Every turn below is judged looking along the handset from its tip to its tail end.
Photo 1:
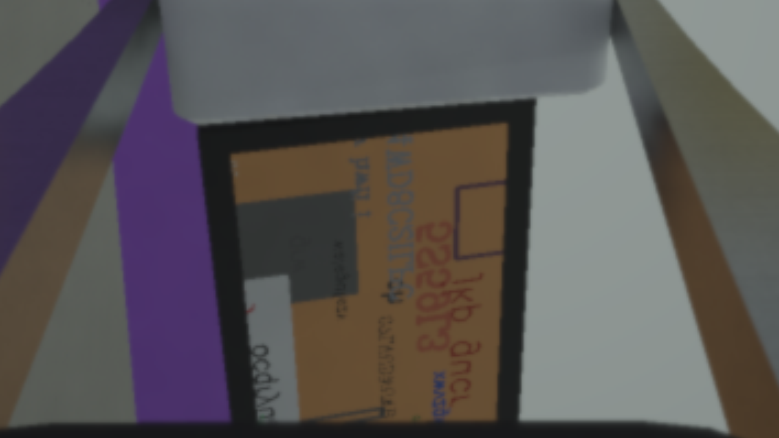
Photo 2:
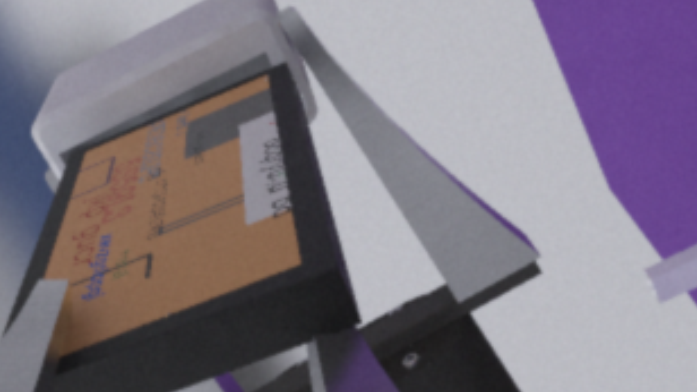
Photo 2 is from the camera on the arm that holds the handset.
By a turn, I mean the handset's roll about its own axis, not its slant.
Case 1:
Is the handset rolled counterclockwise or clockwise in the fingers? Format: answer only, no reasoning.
Clockwise
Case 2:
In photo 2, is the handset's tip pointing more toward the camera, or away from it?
Away
